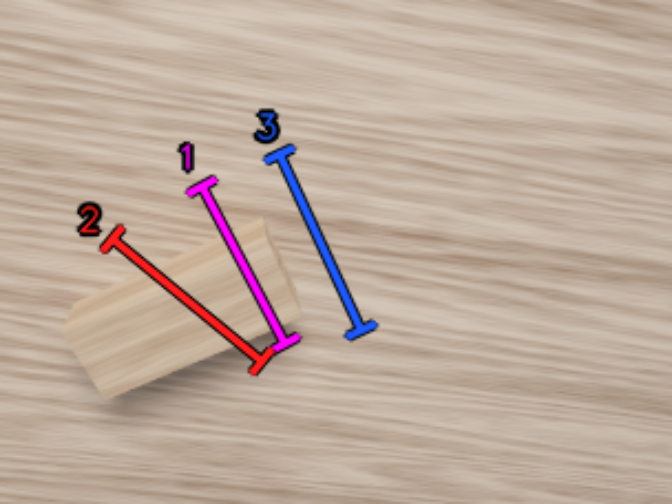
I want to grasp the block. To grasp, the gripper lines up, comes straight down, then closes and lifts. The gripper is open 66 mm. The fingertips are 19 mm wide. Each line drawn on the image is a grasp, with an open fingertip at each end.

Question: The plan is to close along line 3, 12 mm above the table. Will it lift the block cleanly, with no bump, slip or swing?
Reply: No
